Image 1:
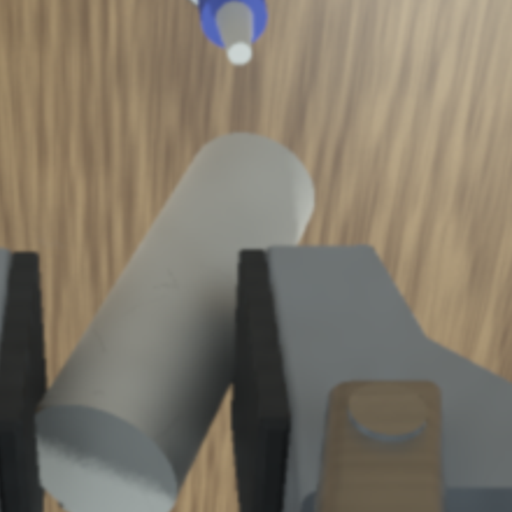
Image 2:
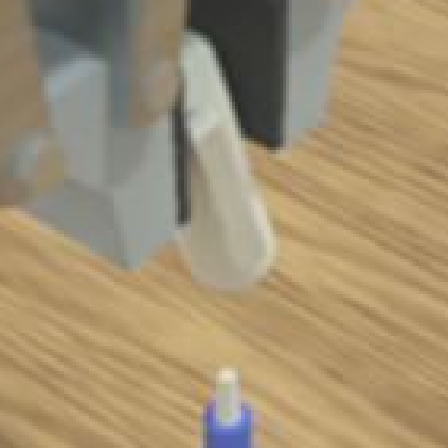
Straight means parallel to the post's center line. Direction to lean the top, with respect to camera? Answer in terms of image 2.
Away from the camera.
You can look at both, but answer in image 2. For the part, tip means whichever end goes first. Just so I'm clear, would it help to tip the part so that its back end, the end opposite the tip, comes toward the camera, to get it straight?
No
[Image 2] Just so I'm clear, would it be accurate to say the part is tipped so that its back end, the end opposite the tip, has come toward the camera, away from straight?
Yes
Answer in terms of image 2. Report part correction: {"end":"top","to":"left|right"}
{"end":"top","to":"right"}
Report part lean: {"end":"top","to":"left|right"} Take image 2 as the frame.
{"end":"top","to":"left"}
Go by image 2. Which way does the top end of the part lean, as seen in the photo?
Left
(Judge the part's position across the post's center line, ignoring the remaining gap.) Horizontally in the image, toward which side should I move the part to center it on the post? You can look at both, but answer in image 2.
The left.
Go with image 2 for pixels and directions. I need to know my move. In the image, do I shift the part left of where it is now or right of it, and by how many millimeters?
Left of it, 0.7 mm
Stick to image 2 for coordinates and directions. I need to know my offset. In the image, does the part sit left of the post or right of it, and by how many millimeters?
Right of it, 0.7 mm
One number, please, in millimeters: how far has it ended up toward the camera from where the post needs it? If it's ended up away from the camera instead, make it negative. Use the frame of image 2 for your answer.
+1.2 mm
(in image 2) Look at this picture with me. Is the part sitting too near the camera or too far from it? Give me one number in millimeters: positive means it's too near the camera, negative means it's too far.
+1.2 mm
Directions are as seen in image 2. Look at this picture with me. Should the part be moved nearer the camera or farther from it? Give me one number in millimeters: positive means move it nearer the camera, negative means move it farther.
-1.2 mm
